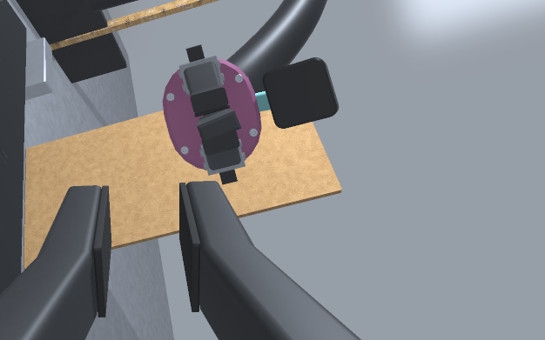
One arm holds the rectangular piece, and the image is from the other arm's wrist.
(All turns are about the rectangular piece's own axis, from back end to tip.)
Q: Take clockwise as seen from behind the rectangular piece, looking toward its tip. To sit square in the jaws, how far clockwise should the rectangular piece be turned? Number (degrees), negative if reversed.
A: -8
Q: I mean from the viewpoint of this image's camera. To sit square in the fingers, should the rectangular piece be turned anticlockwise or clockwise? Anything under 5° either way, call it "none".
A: clockwise
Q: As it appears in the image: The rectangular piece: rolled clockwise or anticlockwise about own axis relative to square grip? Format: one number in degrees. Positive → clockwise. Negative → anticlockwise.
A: -8
